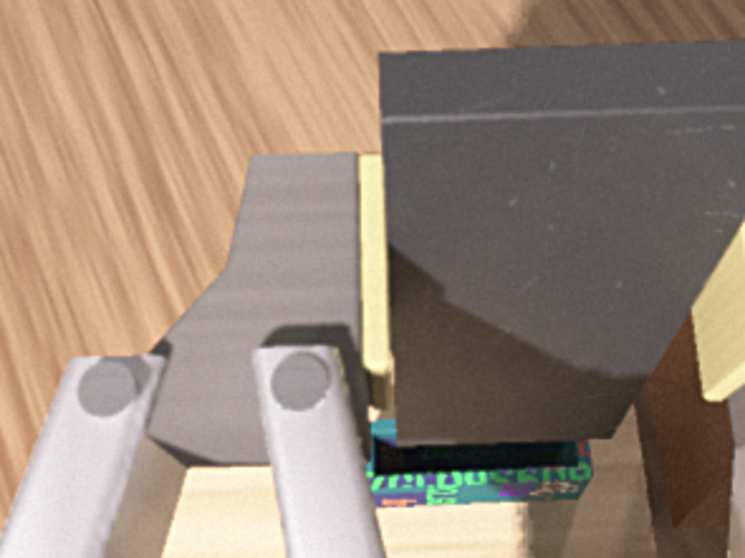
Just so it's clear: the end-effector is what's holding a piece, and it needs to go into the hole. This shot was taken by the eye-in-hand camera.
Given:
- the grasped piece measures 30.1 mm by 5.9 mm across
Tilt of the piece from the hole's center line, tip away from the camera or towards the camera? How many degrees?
Away, 1 deg
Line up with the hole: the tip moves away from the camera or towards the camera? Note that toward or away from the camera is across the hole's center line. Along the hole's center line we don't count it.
Towards
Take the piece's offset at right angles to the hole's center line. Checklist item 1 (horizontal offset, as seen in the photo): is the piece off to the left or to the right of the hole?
Right
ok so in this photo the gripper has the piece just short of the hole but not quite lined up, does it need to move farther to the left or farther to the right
farther to the left
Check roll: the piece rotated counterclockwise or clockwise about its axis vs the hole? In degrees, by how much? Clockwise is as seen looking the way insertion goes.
Clockwise, 1 deg
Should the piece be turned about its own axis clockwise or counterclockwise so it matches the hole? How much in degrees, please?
Counterclockwise, 1 deg
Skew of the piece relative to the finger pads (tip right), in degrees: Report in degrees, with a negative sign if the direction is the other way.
0
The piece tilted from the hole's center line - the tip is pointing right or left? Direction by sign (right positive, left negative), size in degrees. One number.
0
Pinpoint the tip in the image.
[502, 422]
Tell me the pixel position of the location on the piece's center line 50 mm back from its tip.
[538, 284]
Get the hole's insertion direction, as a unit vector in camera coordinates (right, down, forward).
[0.02, 0.46, 0.89]
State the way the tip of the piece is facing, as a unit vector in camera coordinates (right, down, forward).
[0.02, 0.45, 0.89]
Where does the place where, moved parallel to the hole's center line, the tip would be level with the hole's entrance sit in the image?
[496, 444]
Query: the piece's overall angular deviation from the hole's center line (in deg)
1 deg
